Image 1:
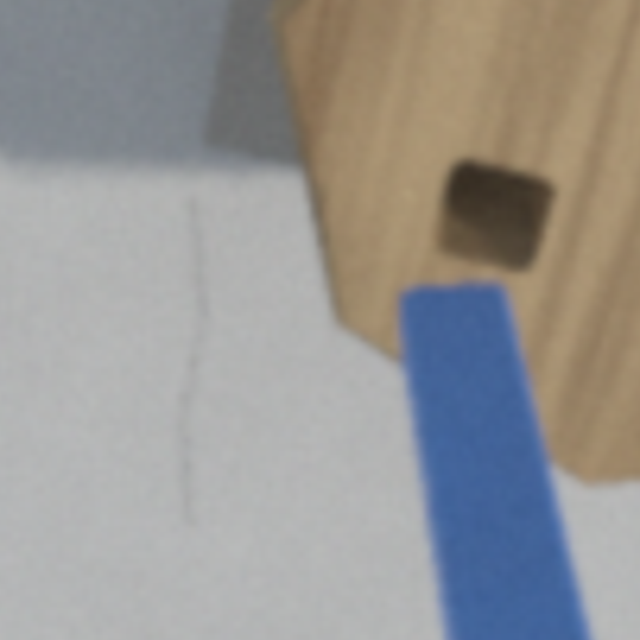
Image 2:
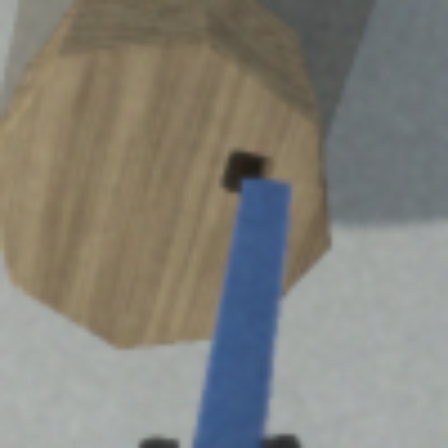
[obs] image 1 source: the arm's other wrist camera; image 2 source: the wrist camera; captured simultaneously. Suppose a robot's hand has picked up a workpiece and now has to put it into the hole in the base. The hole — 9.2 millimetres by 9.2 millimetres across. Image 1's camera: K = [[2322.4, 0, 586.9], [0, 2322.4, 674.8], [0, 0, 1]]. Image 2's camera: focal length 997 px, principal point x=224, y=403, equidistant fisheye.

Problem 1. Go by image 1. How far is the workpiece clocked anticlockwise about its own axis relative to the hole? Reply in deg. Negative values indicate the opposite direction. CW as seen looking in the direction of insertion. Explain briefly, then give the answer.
Across its tip, its midline runs from x=400, y=337 to x=509, y=329
Matched to the hole, that would run from x=402, y=323 to x=507, y=343
So it's rolled about 16° anticlockwise
So: 16

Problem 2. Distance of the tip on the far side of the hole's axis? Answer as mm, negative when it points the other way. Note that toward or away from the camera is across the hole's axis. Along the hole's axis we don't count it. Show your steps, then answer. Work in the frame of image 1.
Image 1: tip at x=455, y=333, hole at x=493, y=216
Image 2: tip at x=266, y=200, hole at x=247, y=174
Let g be the gap along the axis, d the offset away from image 1's camera, and s the offset to the right in image 1
s ≈ -2.6 mm
In image 1 it looks 9.2 mm out along the axis: 0.46 g + 0.89 d + 0.01 s = 9.2
In image 2 it looks 5.1 mm out along the axis: 0.43 g - 0.89 d - 0.14 s = 5.1
Solving: g = 15.7 mm, d = 2.3 mm
So: 2.3

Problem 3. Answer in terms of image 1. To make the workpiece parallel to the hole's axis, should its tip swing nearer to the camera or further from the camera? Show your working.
If it were straight, the workpiece would be seen about 30° from end-on
It's seen about 27° from end-on
Its back end leans 30 - 27 = 3° nearer to the camera, so its tip points further from the camera
So: nearer

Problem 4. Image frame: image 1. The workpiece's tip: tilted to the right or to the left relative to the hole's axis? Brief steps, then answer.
Tip at x=455, y=333
30 mm back along its center line: x=494, y=533
If it were straight, that would be at x=442, y=553
The difference has a component of 51.5 px to the right
At about 14.62 px/mm, that's 51.5 / 14.62 = 3.5 mm
Its back end leans asin(3.5 / 30) = 7° that way, so its tip points to the left
So: left
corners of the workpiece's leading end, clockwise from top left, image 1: x=397, y=288, x=507, y=280, x=511, y=378, x=404, y=386
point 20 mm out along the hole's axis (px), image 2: x=251, y=222
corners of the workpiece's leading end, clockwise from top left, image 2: x=242, y=178, x=290, y=181, x=289, y=222, x=242, y=220
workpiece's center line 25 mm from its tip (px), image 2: x=254, y=277
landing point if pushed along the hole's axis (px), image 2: x=261, y=164
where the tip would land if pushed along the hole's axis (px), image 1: x=460, y=239
